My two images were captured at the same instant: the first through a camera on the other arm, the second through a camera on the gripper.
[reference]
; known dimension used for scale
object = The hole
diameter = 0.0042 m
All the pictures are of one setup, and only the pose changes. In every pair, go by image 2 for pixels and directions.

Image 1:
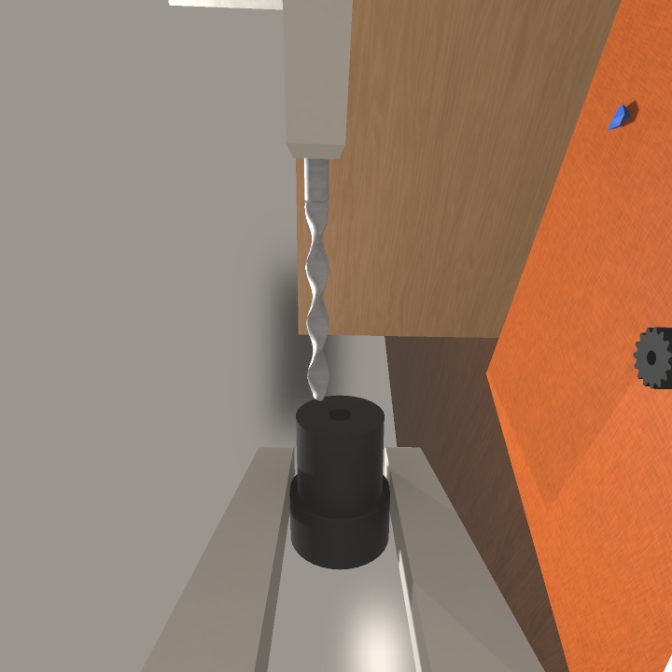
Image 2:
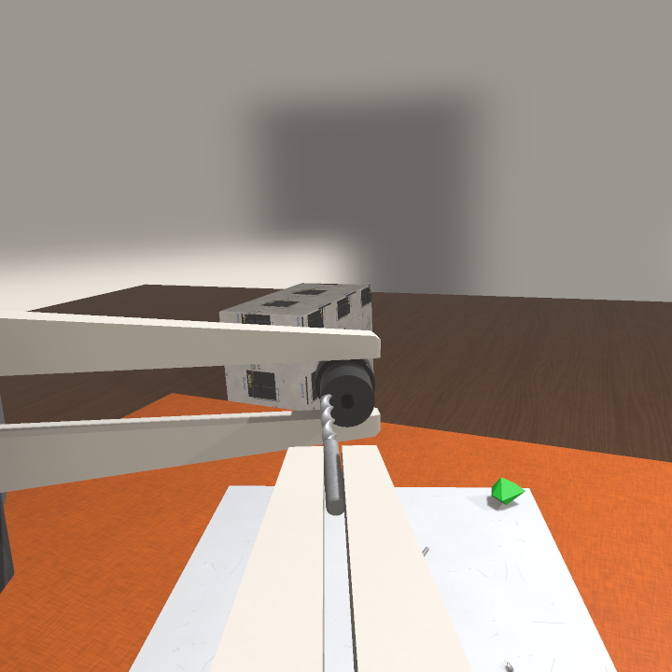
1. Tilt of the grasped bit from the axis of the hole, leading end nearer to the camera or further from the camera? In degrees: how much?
0°
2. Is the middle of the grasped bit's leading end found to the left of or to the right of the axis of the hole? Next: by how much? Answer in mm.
6 mm left
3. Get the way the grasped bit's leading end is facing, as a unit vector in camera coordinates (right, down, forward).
[-0.05, -0.23, 0.97]

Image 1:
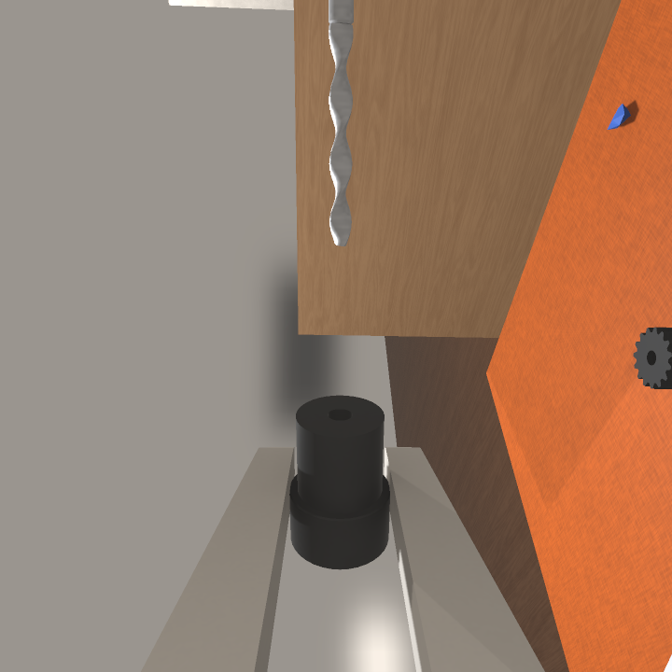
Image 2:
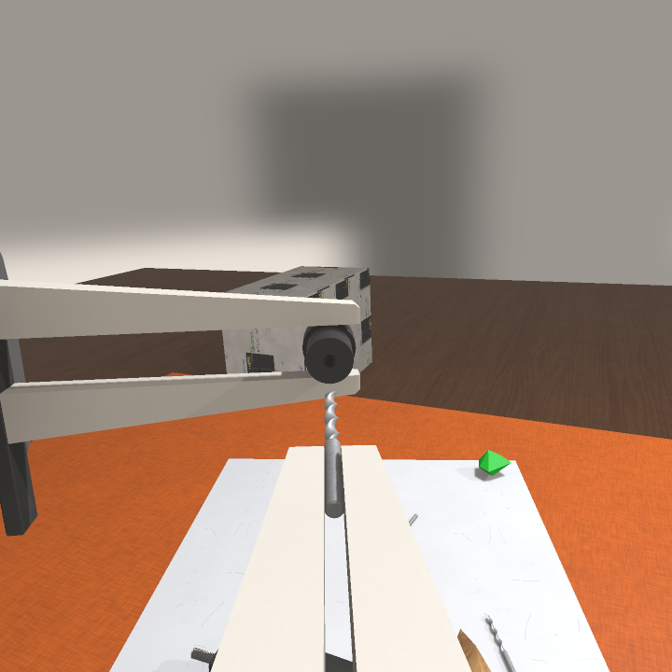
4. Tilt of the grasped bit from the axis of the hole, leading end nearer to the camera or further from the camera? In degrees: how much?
0°
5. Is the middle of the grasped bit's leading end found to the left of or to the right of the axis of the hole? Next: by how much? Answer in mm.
0 mm
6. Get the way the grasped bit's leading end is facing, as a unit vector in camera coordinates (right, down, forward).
[-0.02, -0.25, 0.97]

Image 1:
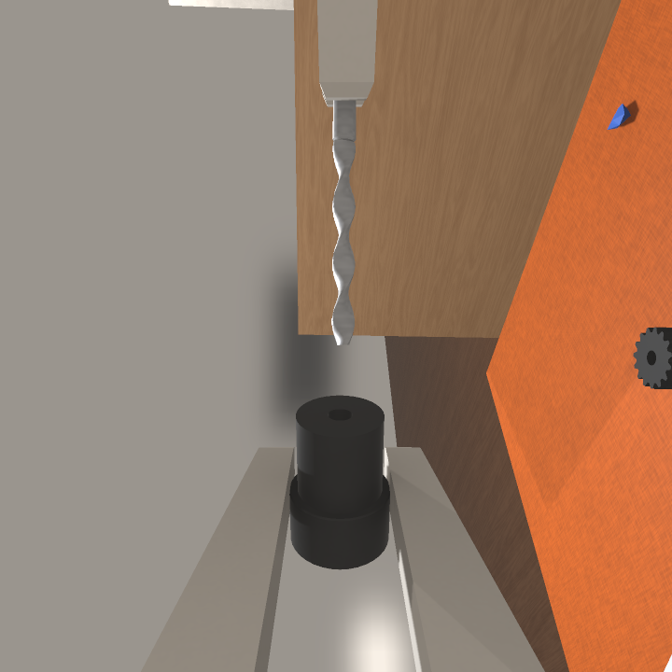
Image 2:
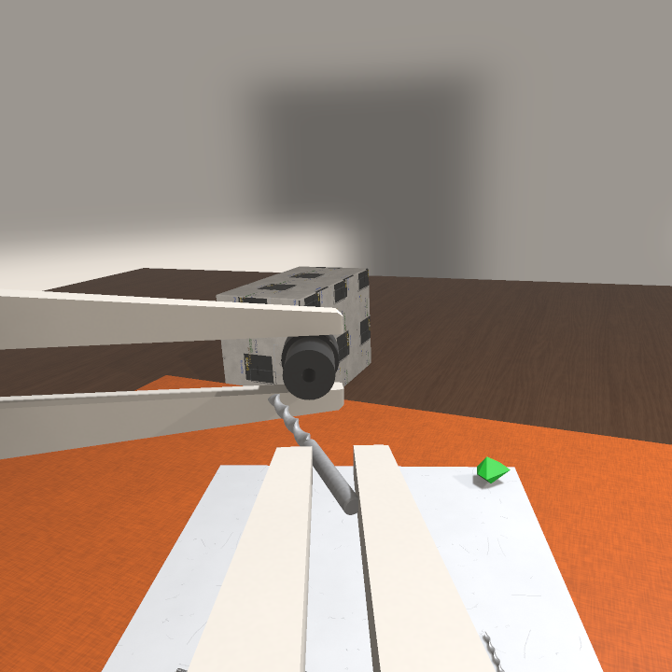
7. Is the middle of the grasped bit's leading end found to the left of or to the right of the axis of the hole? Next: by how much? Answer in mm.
8 mm left
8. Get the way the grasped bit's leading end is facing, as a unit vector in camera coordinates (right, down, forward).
[-0.35, -0.24, 0.91]

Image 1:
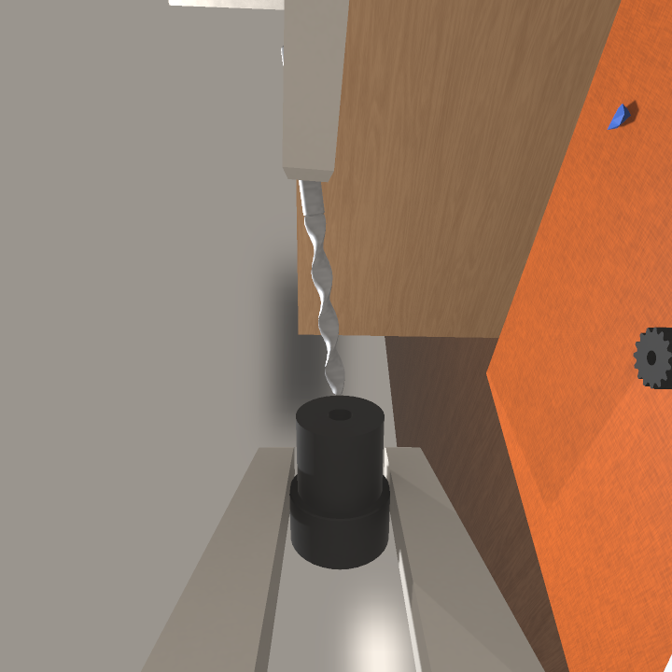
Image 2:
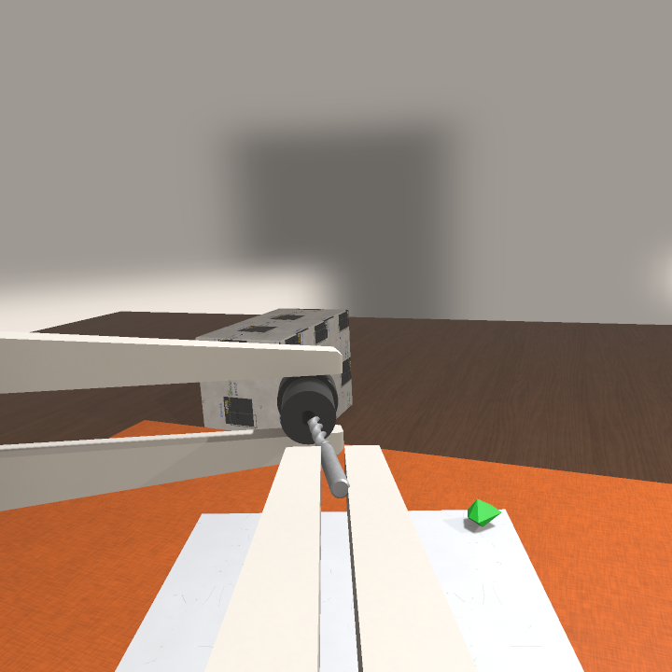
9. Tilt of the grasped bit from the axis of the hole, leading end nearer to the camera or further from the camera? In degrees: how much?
7° further
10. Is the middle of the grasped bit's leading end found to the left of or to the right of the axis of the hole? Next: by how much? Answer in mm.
1 mm right
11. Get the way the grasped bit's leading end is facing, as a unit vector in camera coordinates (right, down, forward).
[-0.12, -0.05, 0.99]
